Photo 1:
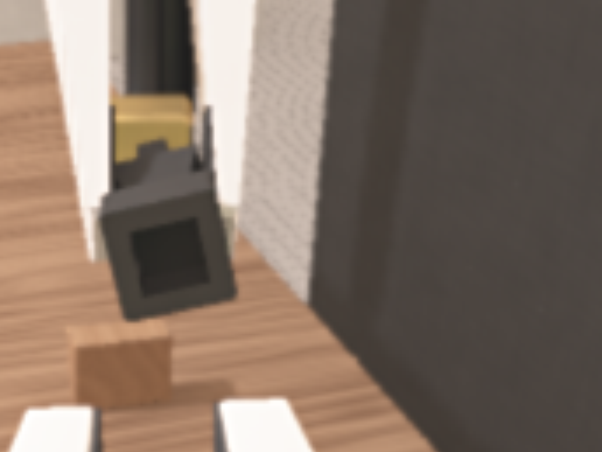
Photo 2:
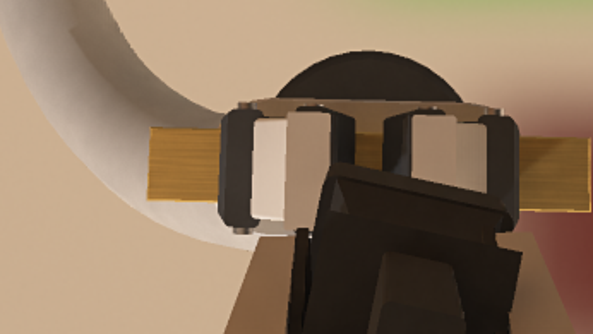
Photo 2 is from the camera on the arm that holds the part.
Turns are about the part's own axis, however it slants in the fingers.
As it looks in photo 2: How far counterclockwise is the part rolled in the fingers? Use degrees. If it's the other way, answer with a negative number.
-13

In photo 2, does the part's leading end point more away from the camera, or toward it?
Away
